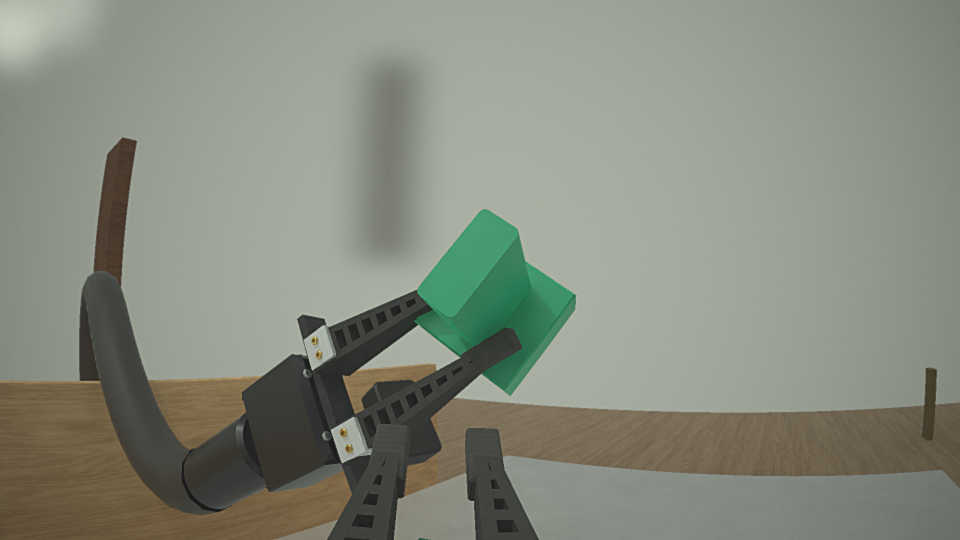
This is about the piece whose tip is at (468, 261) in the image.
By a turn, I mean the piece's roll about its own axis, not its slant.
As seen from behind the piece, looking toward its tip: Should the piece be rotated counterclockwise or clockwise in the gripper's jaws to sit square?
Counterclockwise
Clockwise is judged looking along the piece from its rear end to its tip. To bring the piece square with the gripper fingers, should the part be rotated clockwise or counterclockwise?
Counterclockwise
